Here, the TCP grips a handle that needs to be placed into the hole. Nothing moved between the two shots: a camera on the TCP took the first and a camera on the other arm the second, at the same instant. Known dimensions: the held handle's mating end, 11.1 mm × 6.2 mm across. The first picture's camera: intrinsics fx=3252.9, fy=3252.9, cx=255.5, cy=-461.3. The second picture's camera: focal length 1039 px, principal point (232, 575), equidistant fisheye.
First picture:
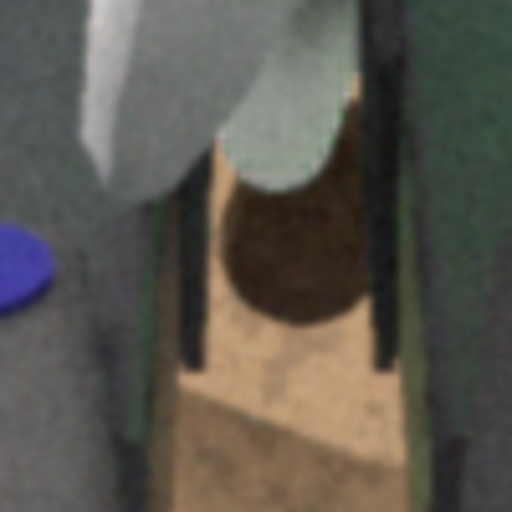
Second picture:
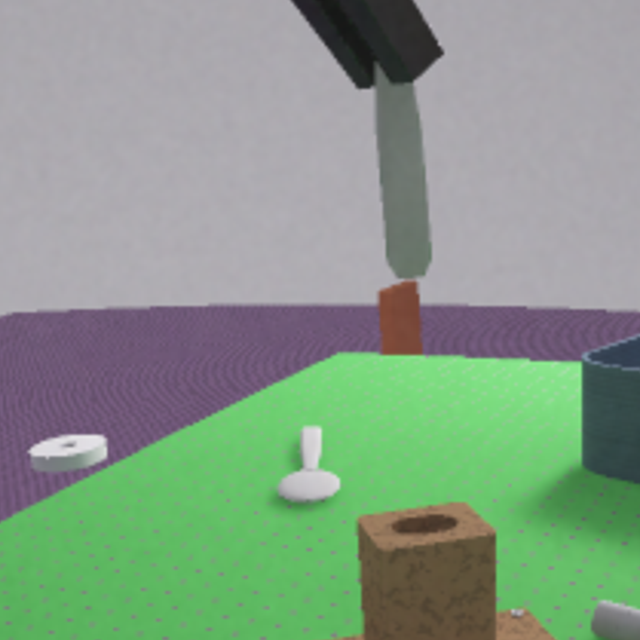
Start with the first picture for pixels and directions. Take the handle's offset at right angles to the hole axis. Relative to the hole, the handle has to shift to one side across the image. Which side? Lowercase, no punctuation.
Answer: right
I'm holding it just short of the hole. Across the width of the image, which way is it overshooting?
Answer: To the left.
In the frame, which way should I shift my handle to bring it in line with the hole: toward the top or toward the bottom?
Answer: bottom
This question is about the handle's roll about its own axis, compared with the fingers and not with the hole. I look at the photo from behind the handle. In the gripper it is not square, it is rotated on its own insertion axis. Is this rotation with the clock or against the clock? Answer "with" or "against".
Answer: with
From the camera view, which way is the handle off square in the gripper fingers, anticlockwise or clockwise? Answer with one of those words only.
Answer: clockwise
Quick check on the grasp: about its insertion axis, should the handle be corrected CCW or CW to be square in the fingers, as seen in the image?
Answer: CCW
